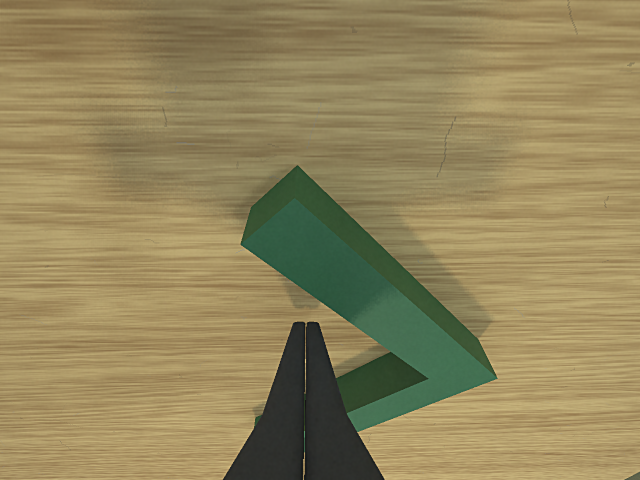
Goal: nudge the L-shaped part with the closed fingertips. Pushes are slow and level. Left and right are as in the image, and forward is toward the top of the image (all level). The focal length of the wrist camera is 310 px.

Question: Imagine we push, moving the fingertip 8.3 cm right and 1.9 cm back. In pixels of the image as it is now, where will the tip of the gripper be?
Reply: (502, 353)

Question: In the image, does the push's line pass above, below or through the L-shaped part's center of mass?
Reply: Above it

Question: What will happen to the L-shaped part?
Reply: It slides, and turns clockwise by about 30° (seen from above).

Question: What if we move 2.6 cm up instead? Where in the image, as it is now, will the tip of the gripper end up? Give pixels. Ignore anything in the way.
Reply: (304, 398)

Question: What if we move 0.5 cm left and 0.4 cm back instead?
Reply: (293, 335)

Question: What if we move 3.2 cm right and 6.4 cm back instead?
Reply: (372, 405)

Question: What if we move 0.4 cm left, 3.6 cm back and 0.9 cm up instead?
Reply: (297, 399)
